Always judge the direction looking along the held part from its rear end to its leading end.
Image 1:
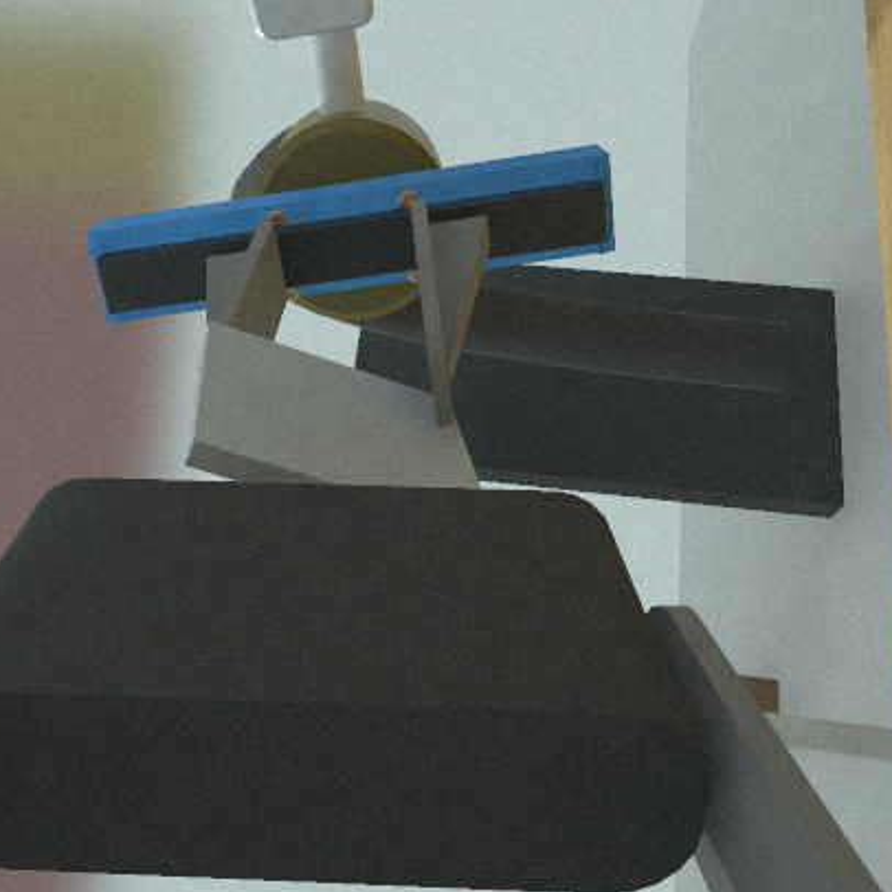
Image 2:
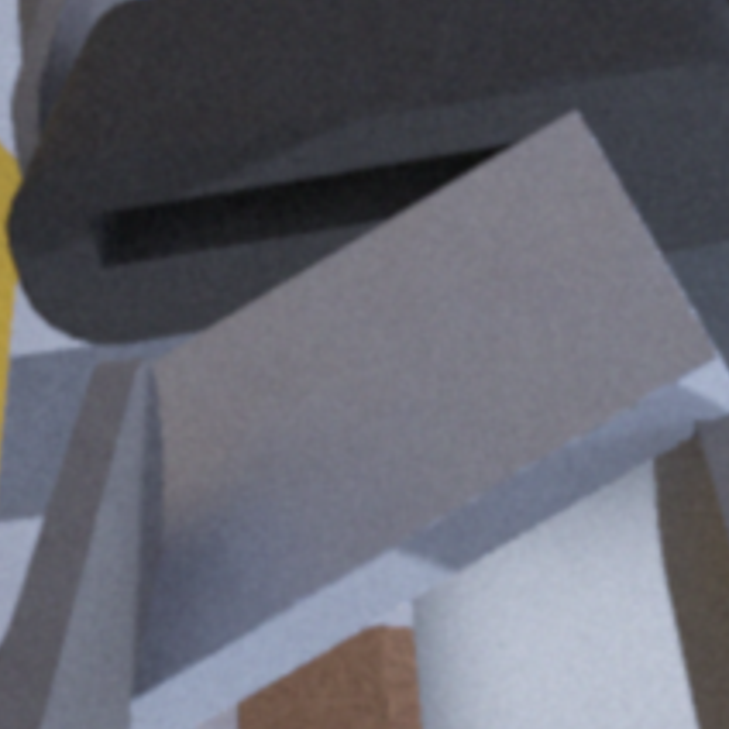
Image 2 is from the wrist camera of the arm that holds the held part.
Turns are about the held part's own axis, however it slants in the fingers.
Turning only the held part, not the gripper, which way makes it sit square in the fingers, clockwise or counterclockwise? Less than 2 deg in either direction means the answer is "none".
clockwise

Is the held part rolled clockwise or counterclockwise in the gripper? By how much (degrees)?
counterclockwise, 30 deg
